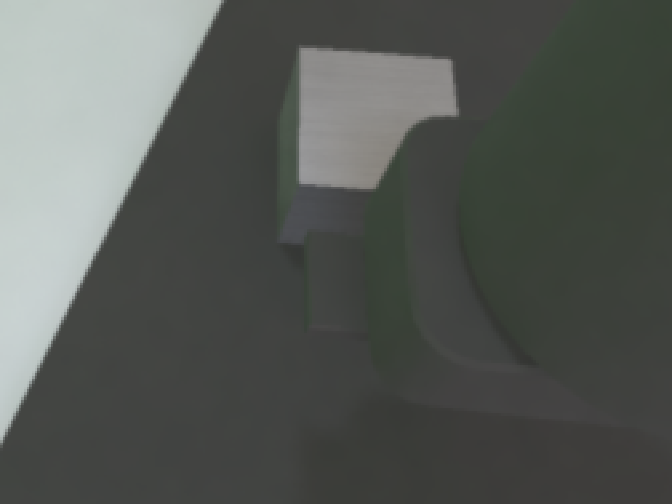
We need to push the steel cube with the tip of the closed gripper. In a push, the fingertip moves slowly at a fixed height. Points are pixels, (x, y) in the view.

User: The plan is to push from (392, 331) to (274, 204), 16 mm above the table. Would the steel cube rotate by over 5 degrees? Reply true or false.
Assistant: true
